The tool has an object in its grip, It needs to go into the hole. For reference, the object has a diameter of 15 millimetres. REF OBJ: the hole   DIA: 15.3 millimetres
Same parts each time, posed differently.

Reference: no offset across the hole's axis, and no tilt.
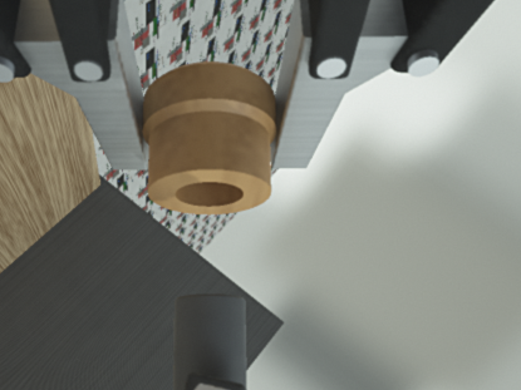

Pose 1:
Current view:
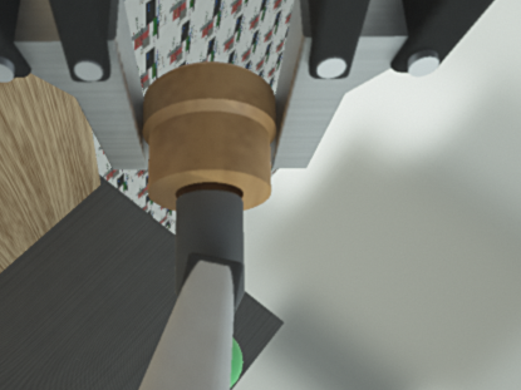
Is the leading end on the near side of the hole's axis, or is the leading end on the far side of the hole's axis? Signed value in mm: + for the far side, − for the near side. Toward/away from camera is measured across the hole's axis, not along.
0.0
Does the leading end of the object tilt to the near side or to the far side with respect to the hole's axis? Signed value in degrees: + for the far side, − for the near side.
0
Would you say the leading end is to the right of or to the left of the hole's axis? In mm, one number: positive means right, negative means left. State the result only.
0.0

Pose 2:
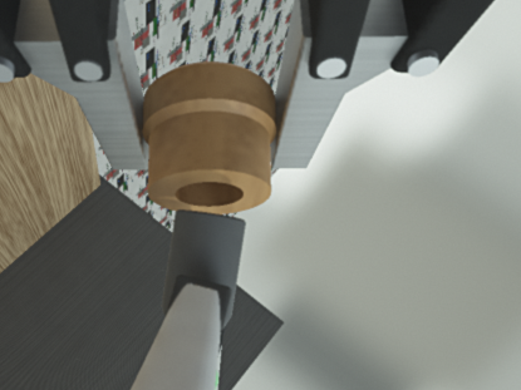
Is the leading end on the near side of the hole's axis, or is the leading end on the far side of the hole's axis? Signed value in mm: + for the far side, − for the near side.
-5.0
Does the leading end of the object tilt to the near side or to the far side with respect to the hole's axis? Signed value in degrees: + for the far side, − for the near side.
-15
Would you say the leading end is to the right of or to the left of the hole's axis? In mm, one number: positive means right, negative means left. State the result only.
0.3

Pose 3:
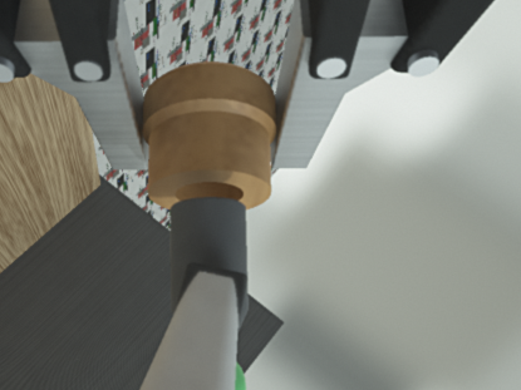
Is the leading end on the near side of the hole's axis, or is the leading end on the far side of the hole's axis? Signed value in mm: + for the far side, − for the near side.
-10.4
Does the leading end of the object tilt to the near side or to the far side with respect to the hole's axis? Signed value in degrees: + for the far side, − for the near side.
-5
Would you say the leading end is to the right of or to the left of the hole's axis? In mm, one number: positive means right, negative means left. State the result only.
-0.3

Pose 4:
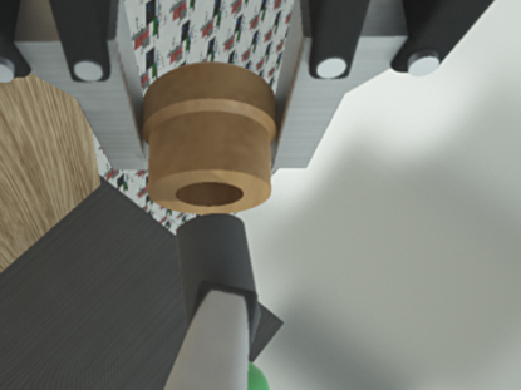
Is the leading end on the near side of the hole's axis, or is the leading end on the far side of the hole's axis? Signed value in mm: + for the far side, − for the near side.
-1.7
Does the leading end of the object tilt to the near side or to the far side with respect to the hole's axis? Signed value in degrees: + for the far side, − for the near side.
9
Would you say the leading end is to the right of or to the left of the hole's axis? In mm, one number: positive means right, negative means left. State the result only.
0.1

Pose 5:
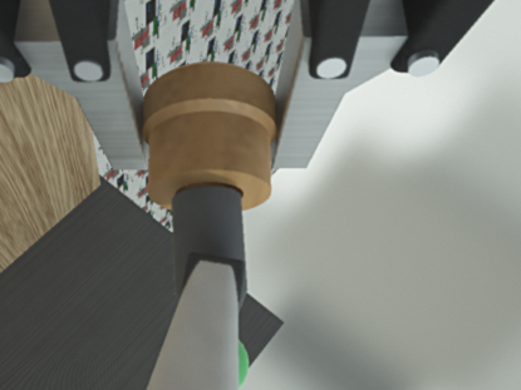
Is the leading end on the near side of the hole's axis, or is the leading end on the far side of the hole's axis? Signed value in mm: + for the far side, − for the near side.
-3.7
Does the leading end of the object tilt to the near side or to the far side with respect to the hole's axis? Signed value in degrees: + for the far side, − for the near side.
-1
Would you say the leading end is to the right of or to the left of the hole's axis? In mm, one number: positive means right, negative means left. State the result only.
-0.7
